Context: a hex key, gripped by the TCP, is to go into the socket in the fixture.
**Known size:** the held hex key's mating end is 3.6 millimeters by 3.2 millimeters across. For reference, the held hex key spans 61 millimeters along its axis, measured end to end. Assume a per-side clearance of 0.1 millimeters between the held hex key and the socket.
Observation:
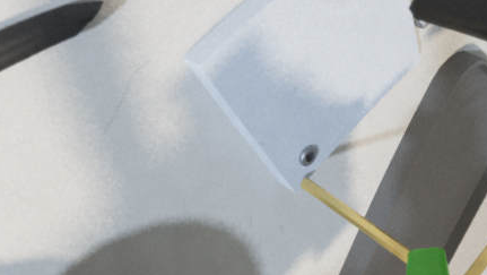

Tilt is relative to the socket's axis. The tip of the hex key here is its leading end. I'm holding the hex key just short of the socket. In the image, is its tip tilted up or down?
Up
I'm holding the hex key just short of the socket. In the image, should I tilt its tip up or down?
Down
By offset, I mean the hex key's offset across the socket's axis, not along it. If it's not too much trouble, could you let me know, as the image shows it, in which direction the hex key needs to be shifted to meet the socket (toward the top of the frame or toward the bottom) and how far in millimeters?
Toward the top of the frame, 7.4 mm
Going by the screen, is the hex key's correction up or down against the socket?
The correction is up on the screen.
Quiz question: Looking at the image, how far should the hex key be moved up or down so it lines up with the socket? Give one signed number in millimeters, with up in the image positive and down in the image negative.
+7.4 mm
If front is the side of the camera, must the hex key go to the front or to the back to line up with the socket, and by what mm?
To the front, 4.1 mm.
